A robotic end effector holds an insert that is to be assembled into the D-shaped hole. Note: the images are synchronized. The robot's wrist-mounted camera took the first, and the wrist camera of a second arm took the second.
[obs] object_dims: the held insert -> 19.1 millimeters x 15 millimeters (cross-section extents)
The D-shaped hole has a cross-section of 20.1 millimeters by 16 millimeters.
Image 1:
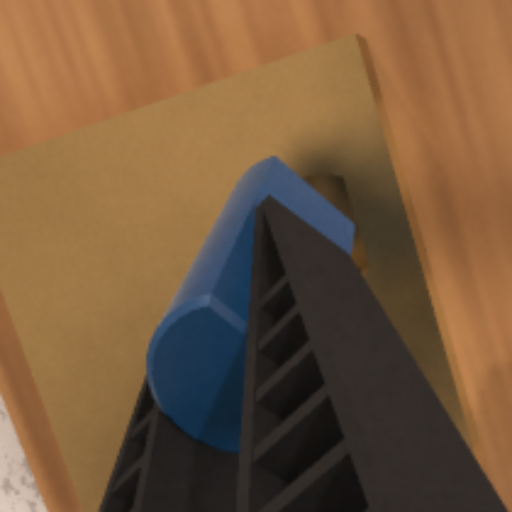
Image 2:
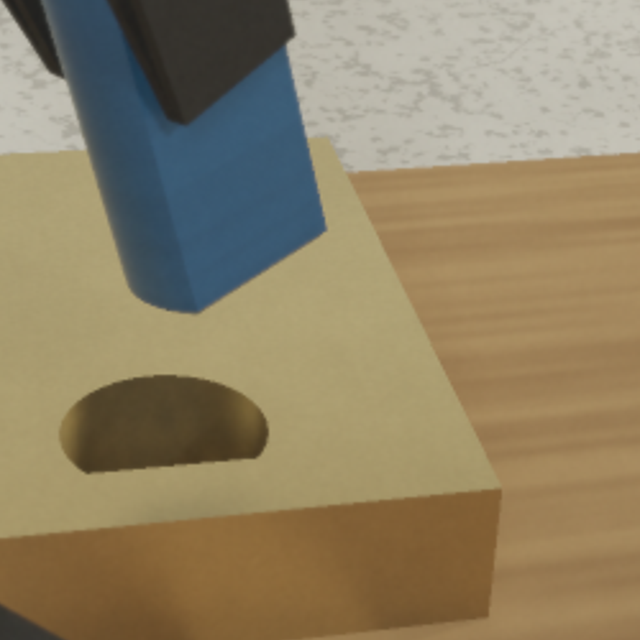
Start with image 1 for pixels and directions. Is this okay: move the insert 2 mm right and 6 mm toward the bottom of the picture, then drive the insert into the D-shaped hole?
No. Swing the insert's back end 4° left and 13° toward the top of the picture, pivoting on its tip. Turn it 30° clockwise, as seen from its back end. Then make that move, and slide it straight in.
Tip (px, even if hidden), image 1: [292, 214]
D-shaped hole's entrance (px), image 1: [323, 232]
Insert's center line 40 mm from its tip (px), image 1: [248, 346]
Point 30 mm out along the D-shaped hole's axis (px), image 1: [288, 267]
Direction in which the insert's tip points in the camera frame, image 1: [0.14, -0.44, 0.89]
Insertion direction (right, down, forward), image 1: [0.22, -0.23, 0.95]
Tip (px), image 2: [228, 260]
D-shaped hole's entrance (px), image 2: [164, 430]
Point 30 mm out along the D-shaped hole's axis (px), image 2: [162, 151]
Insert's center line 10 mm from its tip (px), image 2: [204, 167]
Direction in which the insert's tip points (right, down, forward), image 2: [0.17, 0.82, 0.55]
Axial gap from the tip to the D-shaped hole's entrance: 18 mm
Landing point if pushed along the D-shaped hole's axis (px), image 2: [226, 425]
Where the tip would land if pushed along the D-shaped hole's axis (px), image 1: [313, 199]
